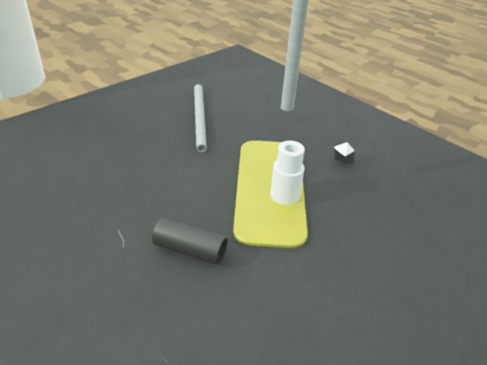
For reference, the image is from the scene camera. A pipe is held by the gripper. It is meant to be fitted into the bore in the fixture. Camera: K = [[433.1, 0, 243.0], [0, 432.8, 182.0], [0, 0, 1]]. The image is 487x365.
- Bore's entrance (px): (291, 147)
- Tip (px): (287, 107)
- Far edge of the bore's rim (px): (292, 143)
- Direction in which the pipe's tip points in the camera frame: [-0.05, 0.78, 0.63]
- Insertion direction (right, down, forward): [-0.05, 0.77, 0.64]
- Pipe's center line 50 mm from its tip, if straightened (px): (297, 28)
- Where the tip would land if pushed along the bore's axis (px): (282, 145)
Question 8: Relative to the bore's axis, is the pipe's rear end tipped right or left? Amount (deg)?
Right, 0.1°
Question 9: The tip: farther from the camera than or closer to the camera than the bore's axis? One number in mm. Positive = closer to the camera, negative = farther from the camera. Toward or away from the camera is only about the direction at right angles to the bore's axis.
-1.4
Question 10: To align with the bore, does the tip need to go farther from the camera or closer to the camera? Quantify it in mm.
Closer, 1.4 mm
